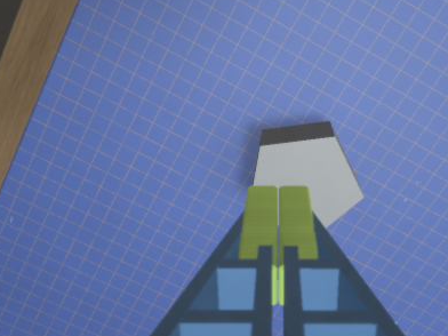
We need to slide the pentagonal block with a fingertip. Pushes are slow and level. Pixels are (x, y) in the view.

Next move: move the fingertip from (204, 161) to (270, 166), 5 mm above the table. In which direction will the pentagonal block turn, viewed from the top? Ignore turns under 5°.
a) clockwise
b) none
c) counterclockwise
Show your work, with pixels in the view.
In the view, it goes mostly right.
The center of mass is at (302, 177). Projected to the push's height, it's at (301, 171).
The push's line passes through the center of mass.
Pushing right, through the center of mass, slides it with almost no turn.
Answer: b
